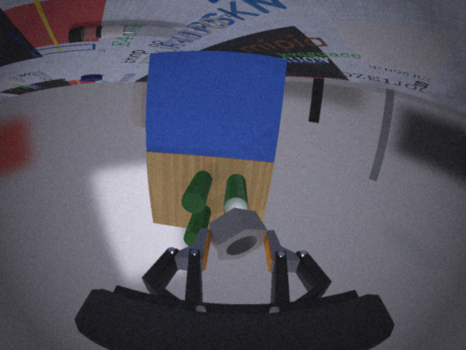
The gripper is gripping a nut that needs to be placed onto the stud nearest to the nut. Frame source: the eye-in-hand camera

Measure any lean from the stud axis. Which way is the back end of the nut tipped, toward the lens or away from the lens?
Away from the lens
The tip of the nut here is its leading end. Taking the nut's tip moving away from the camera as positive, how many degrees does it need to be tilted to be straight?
18°
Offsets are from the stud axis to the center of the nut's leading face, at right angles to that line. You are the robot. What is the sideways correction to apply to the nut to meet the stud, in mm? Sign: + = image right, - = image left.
+2.9 mm
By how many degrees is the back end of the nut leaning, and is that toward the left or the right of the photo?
23°, toward the right.
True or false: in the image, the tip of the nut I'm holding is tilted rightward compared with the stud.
False
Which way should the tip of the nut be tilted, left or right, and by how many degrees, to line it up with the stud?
Right, 23 degrees
